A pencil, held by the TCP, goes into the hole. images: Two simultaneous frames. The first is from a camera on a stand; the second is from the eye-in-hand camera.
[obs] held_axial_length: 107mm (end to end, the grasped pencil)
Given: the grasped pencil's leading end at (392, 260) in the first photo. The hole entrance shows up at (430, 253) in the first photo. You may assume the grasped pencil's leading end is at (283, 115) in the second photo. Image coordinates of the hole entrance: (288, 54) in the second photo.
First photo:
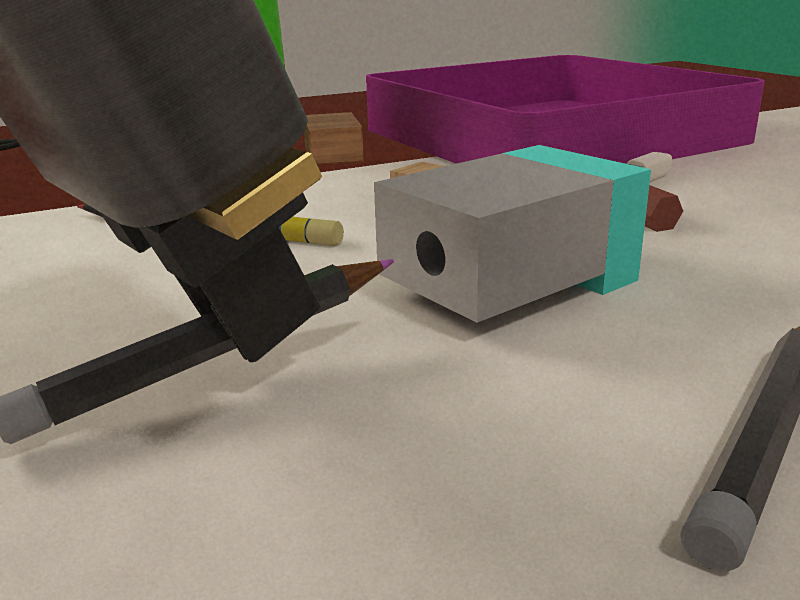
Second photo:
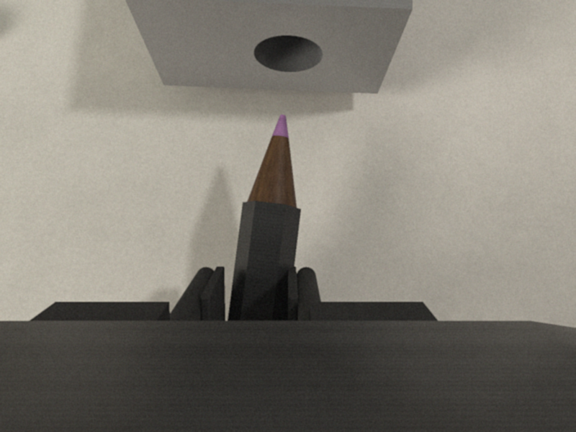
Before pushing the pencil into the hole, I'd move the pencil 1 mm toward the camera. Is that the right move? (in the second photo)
No. That move goes the wrong way. Swing the pencil's tail end 5° right and 8° toward the camera, pivoting on its leading end. Move the pencil 1 mm away from the camera. Then guide it straight in.
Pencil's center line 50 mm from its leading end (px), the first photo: (230, 327)
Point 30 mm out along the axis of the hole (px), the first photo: (345, 279)
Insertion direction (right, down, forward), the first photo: [0.80, -0.27, 0.54]
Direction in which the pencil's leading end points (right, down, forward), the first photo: [0.83, -0.37, 0.42]
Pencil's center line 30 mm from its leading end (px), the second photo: (263, 274)
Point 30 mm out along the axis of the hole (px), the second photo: (283, 202)
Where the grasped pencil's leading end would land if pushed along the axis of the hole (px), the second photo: (285, 51)
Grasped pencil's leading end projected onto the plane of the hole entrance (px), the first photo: (429, 249)
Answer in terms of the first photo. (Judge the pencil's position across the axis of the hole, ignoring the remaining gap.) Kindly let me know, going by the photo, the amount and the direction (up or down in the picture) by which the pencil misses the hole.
Up, 1 mm
